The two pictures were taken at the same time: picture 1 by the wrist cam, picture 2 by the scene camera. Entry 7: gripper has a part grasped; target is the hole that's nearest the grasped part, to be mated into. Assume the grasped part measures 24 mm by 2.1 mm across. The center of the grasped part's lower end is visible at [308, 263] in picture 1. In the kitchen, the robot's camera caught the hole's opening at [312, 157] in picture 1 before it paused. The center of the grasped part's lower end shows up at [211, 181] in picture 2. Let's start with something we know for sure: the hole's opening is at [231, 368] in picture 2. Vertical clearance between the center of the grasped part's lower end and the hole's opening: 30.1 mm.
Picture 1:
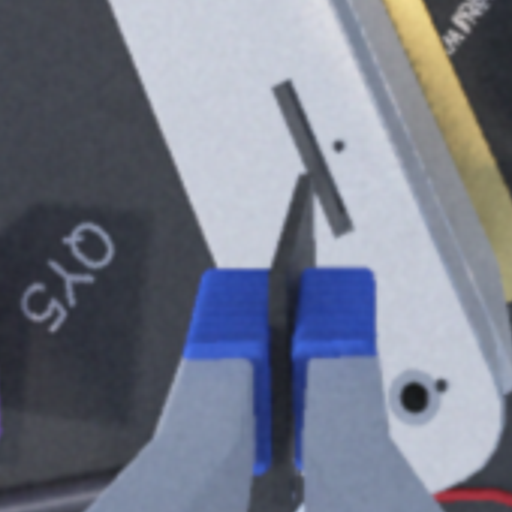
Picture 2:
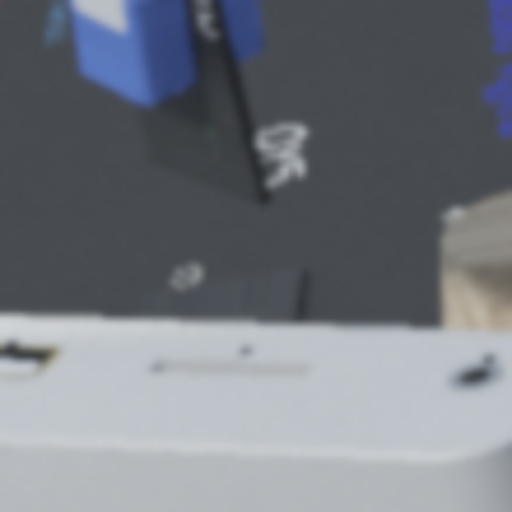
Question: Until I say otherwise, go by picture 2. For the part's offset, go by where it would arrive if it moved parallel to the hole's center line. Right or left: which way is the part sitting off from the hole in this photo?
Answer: right

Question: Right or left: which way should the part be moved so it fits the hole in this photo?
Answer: left

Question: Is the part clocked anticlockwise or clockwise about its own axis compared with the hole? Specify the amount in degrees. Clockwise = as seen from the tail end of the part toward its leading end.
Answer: Clockwise, 23°

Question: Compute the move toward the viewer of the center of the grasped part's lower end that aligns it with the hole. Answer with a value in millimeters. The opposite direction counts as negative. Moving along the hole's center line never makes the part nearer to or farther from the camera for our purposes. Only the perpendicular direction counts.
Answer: -3.8

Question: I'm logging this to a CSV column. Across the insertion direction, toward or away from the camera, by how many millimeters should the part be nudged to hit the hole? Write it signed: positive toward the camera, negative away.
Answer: -3.8

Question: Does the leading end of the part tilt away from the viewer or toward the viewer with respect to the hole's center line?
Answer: Away
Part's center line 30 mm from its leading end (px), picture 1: [281, 380]
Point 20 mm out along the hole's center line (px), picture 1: [300, 196]
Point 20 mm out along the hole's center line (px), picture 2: [194, 243]
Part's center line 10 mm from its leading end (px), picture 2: [194, 118]
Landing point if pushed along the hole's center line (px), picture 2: [266, 371]
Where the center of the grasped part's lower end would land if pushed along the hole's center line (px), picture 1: [325, 195]

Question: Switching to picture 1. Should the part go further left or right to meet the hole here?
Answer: left

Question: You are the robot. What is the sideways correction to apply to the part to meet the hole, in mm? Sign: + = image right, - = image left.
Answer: -3.6 mm
